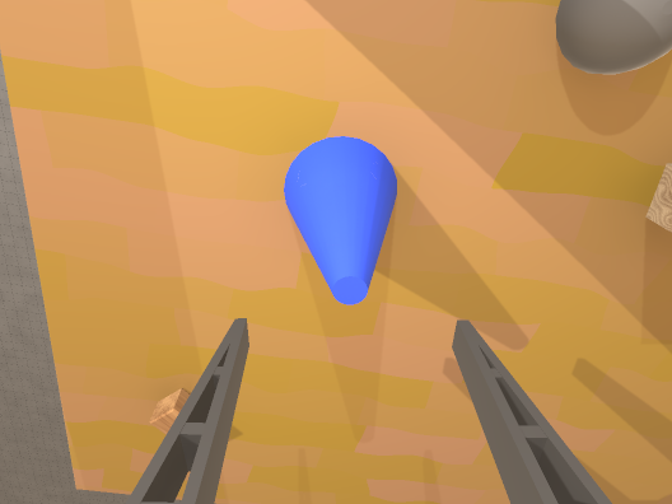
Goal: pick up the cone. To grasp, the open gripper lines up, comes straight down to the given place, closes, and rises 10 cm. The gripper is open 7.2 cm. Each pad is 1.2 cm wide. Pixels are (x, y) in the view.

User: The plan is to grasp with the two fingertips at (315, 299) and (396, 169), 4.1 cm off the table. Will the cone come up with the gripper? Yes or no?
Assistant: Yes
